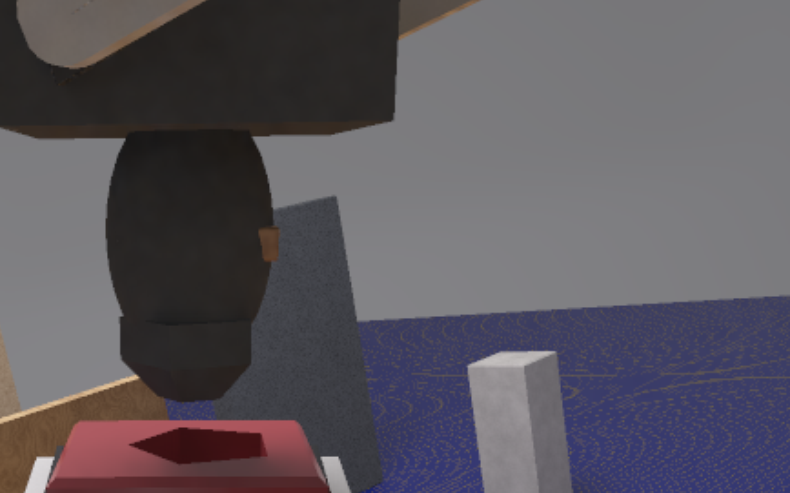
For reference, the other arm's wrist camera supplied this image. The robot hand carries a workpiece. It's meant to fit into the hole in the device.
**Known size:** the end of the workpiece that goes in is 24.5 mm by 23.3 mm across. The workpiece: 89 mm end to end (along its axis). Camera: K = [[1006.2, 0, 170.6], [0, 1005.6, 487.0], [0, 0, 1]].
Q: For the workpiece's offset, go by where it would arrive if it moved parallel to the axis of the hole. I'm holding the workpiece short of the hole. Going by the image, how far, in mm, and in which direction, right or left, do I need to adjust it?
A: 2 mm, right

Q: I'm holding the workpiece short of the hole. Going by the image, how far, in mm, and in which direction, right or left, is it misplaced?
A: 2 mm, left
